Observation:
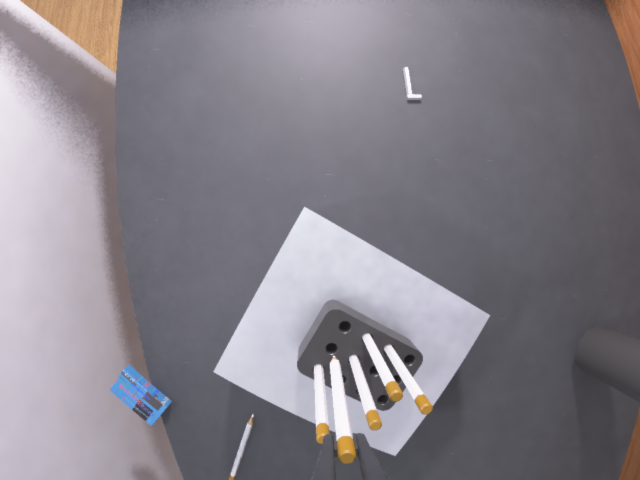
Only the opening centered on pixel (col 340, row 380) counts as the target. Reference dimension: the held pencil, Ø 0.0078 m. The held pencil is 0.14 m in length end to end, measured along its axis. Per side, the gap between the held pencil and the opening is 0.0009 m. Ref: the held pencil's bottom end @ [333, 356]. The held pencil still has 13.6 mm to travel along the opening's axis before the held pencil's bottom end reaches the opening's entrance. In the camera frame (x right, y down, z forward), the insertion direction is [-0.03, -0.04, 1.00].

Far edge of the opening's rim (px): [341, 385]
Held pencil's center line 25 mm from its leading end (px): [335, 367]
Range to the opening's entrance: 30.7 cm
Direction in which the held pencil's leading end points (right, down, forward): [0.00, 0.00, 1.00]
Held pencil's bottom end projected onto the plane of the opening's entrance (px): [332, 350]

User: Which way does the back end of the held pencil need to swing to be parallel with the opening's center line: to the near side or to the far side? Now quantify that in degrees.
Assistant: Far side, 3°

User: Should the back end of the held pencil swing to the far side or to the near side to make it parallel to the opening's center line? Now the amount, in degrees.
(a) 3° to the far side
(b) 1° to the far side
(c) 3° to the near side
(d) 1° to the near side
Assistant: a

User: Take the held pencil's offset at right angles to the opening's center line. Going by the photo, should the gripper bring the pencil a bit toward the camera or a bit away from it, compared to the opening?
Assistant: A bit away from the camera, 29.1 mm.
